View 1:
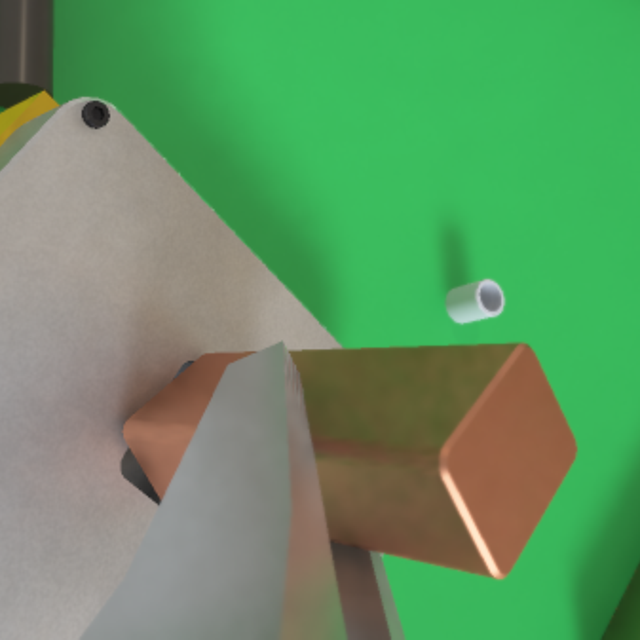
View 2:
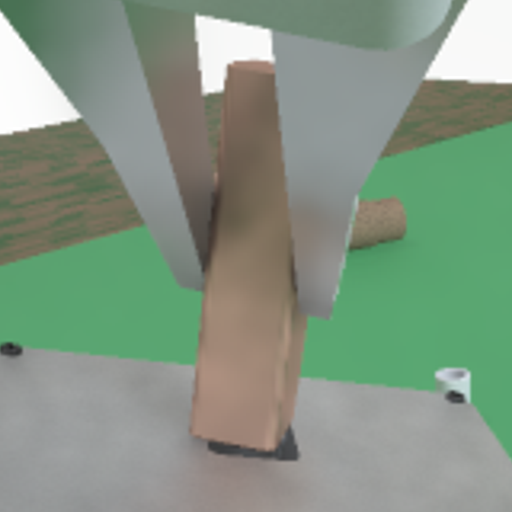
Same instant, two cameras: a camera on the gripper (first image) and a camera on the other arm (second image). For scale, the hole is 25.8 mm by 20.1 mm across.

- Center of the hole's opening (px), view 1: [187, 439]
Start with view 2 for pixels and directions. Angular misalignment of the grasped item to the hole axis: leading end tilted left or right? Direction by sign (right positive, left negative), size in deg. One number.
1
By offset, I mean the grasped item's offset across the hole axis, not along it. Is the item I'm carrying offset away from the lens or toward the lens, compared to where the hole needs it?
It's offset away from the lens.
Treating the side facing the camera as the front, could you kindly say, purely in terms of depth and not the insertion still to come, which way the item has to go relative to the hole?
Toward the front
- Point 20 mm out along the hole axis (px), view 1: [249, 450]
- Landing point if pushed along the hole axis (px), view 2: [242, 429]
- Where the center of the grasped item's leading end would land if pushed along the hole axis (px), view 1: [186, 426]
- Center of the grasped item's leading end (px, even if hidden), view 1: [188, 426]
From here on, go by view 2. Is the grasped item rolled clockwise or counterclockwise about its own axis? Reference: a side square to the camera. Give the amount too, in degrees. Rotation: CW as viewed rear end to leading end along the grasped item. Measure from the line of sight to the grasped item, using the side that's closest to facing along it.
Clockwise, 11 degrees
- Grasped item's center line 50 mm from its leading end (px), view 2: [270, 201]
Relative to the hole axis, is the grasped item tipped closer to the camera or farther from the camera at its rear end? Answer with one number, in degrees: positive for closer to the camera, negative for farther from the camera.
-2
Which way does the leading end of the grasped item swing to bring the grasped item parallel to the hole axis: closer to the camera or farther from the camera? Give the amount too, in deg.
Farther, 2 degrees
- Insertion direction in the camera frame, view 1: [-0.65, 0.14, 0.75]
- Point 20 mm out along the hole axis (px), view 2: [263, 349]
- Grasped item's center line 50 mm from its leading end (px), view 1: [372, 442]
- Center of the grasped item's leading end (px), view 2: [242, 426]
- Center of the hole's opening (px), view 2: [250, 433]
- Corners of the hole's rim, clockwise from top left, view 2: [203, 406], [288, 415], [301, 462], [208, 453]
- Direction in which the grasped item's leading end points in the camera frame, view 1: [-0.66, 0.17, 0.74]
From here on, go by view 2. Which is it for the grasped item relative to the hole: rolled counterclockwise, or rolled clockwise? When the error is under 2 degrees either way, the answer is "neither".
Clockwise
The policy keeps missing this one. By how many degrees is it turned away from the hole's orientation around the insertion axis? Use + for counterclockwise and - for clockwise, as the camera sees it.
-18°
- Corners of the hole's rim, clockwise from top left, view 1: [189, 354], [251, 412], [185, 527], [113, 469]
